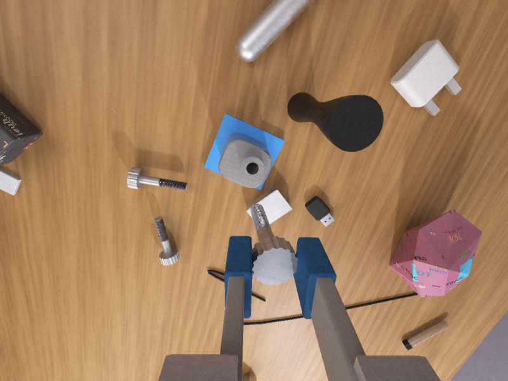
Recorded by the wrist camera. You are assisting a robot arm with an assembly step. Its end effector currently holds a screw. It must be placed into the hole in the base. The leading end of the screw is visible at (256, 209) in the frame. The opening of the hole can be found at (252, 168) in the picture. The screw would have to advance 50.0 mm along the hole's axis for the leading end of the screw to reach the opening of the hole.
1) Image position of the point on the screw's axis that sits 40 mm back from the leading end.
(270, 252)
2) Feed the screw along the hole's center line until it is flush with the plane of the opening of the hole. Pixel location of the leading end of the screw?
(251, 179)
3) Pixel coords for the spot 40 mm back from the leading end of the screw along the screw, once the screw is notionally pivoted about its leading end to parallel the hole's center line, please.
(263, 251)
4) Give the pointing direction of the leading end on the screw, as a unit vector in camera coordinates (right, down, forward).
[-0.14, -0.40, 0.91]
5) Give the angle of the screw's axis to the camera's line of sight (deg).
29 degrees
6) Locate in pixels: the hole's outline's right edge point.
(258, 167)
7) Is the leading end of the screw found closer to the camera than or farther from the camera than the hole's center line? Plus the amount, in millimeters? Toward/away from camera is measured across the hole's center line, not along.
farther, 9 mm
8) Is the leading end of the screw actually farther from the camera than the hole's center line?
yes
